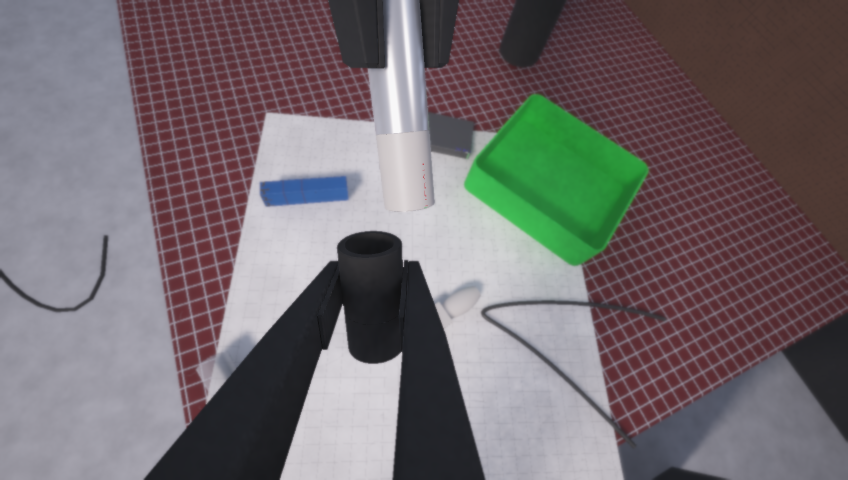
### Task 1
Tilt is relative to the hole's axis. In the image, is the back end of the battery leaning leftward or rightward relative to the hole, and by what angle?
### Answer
Leftward, 4°
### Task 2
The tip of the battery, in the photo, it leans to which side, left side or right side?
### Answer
right
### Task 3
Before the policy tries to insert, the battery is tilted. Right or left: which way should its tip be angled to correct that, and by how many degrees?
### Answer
Left, 4 degrees
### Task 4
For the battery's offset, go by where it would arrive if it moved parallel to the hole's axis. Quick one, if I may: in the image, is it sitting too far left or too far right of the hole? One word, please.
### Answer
right
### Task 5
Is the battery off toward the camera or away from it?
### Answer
toward
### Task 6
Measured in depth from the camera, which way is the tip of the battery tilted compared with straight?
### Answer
Toward the camera
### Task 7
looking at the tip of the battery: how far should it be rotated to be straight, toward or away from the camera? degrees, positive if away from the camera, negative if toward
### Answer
+8°
